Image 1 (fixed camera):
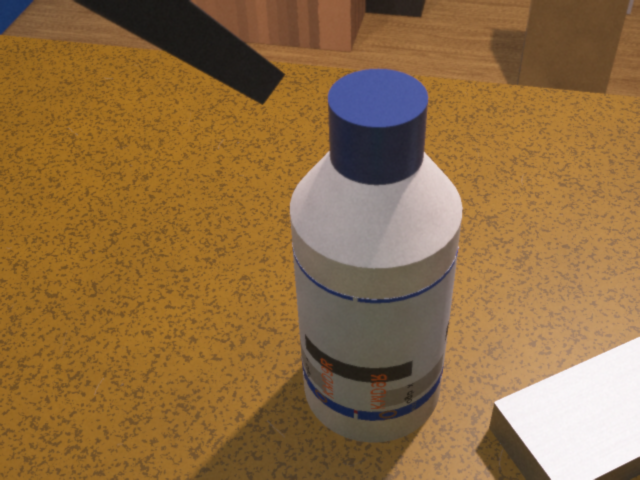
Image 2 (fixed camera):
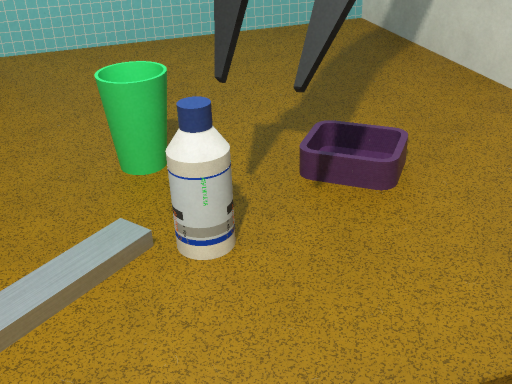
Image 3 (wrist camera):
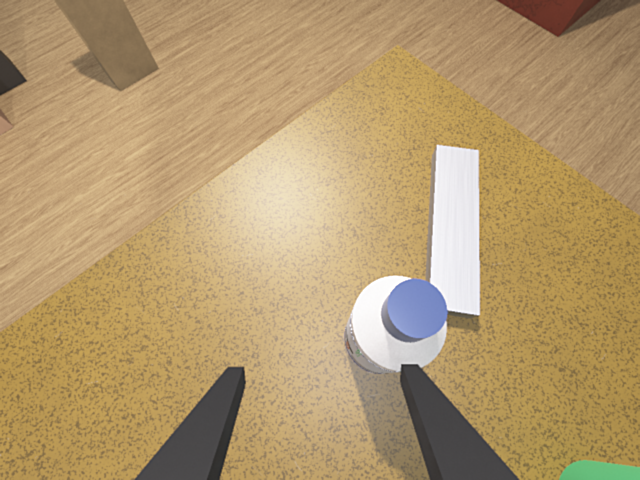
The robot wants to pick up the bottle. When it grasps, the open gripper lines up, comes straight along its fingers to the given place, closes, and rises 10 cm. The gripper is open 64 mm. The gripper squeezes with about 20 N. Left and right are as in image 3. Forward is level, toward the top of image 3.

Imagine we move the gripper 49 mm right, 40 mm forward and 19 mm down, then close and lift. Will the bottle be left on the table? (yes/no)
no

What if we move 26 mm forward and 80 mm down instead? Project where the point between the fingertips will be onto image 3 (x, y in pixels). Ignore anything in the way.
[322, 332]

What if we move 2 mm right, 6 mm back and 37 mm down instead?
[327, 387]

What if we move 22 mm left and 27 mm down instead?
[278, 374]

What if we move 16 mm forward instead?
[322, 334]
